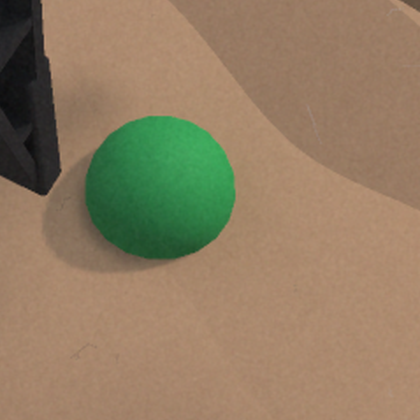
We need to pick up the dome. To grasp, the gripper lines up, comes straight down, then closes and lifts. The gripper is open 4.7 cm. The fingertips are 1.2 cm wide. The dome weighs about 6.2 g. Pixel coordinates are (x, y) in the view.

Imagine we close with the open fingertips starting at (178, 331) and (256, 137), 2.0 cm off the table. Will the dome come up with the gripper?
No.
